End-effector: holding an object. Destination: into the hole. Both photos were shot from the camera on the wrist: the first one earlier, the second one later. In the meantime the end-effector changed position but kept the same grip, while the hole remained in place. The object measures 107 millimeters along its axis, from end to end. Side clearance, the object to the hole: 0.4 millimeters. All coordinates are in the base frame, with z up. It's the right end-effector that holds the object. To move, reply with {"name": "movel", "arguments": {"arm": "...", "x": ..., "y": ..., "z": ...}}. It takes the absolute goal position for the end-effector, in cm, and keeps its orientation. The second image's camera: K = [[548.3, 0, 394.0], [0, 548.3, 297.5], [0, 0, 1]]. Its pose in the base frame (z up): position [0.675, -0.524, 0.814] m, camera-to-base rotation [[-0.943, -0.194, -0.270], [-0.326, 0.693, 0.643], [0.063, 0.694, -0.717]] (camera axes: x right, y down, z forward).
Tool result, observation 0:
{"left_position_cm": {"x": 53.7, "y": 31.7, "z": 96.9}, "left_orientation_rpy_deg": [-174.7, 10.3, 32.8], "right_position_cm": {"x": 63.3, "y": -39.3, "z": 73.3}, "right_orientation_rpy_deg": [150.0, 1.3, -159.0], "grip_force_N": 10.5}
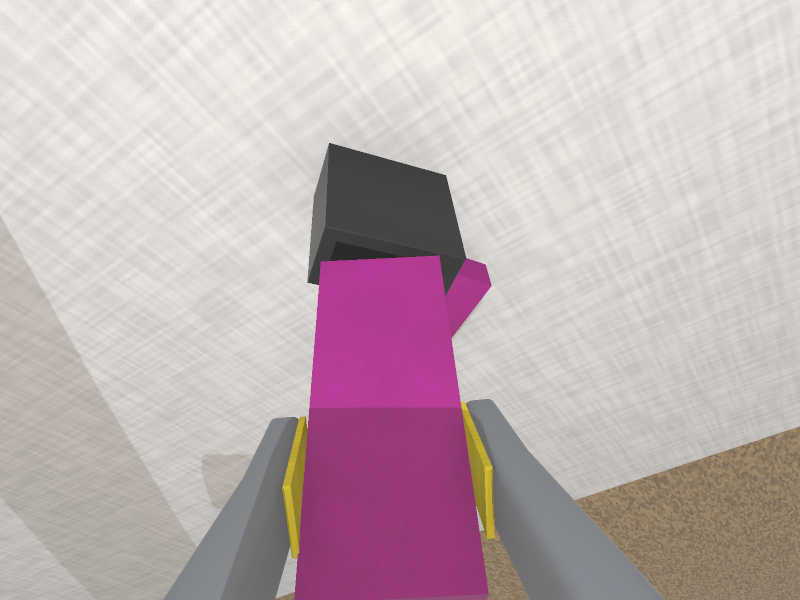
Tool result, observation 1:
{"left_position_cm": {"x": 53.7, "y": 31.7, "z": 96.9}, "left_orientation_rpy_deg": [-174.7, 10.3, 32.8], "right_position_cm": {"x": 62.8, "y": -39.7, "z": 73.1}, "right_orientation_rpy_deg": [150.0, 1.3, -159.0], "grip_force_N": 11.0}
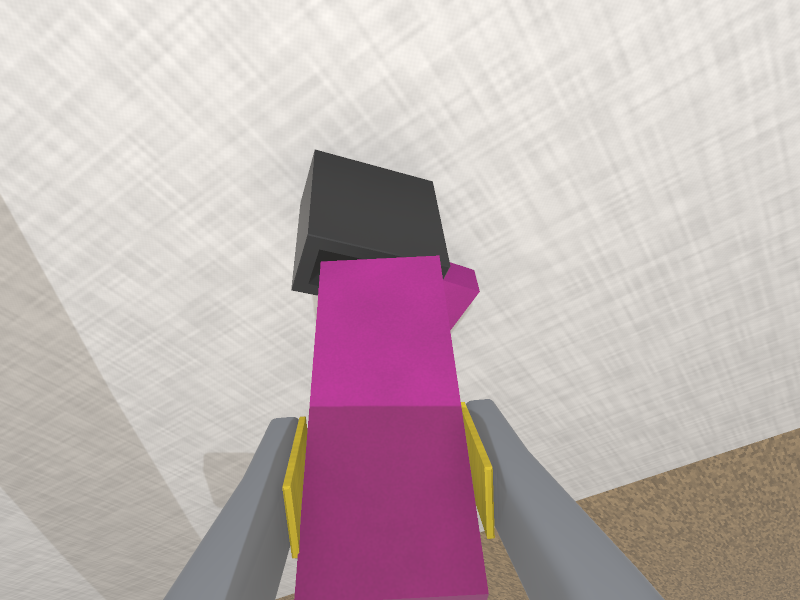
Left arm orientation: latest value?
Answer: [-174.7, 10.3, 32.8]
